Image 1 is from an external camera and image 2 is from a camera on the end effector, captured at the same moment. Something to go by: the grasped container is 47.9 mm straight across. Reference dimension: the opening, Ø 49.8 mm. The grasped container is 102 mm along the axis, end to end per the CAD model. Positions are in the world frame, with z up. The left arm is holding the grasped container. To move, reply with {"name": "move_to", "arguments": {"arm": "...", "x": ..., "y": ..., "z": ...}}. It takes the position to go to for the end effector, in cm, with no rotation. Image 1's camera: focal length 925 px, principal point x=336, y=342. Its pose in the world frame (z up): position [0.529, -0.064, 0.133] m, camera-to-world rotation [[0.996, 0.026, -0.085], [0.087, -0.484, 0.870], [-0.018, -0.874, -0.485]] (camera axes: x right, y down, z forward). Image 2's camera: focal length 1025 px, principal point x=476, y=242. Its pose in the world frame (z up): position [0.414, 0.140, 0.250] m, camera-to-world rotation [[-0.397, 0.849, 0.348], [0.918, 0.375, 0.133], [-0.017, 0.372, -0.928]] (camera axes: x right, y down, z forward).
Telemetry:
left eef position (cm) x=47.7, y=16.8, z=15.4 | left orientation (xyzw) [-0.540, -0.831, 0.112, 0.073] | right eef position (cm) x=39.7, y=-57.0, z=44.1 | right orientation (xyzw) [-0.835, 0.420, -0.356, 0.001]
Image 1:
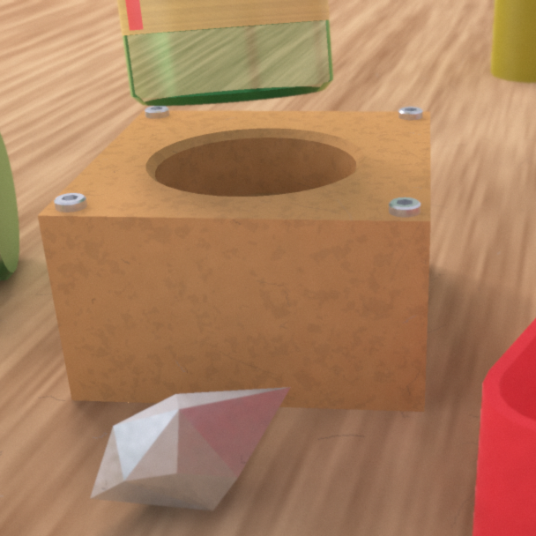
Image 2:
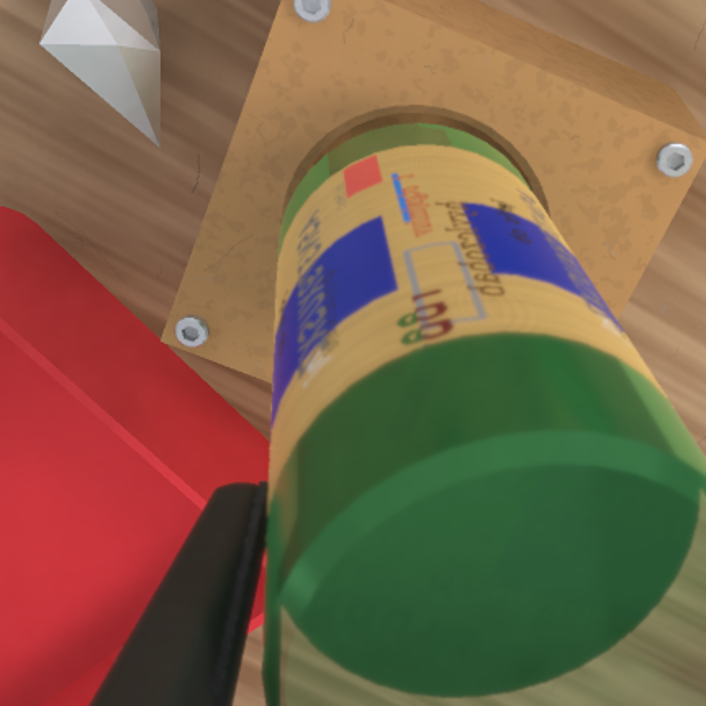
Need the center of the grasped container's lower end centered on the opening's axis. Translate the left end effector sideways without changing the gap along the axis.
{"name": "move_to", "arguments": {"arm": "left", "x": 48.1, "y": 16.9, "z": 15.4}}
